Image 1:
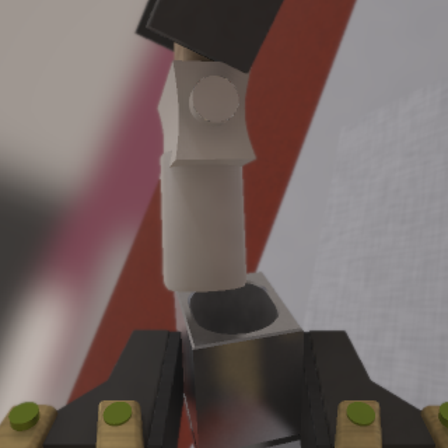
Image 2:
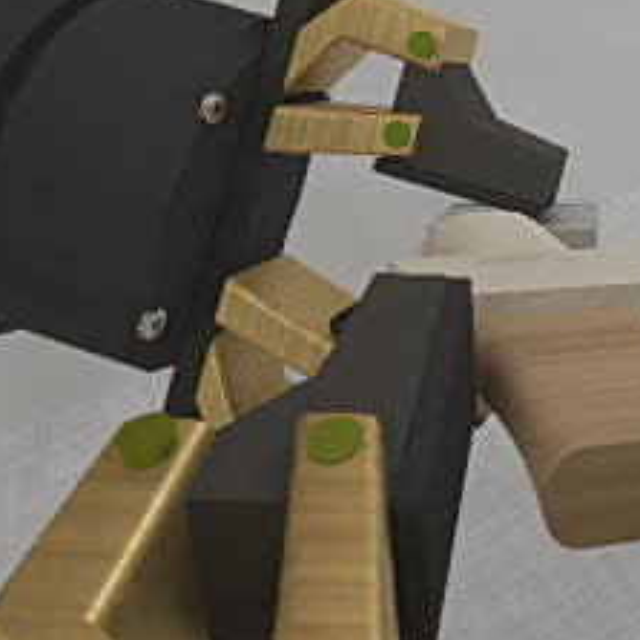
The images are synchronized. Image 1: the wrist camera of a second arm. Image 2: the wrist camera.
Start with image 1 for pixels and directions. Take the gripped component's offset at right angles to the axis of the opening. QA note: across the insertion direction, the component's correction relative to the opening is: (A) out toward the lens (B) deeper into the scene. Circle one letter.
B
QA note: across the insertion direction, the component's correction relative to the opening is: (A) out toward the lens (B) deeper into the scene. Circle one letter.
B
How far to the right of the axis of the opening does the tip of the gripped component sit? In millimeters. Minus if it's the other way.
-5.4
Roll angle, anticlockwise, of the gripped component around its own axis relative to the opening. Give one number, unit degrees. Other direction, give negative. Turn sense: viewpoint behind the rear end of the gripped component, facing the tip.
-1
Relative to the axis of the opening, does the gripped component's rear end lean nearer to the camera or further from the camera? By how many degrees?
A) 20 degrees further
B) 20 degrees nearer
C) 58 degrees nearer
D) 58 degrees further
A
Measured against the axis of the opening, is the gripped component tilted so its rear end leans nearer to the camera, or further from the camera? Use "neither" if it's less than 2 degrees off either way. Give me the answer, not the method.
Further
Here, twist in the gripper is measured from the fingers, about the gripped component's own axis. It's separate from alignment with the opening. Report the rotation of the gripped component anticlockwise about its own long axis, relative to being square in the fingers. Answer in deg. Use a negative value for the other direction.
-1
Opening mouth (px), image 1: (232, 303)
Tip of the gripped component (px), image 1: (204, 285)
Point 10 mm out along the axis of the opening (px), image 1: (231, 258)
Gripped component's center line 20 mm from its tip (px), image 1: (200, 181)
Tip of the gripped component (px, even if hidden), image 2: (483, 261)
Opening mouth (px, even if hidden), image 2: (510, 294)
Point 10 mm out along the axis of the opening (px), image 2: (503, 309)
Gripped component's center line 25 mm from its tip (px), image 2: (526, 311)
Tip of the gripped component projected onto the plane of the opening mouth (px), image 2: (489, 253)
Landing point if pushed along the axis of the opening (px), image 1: (205, 316)
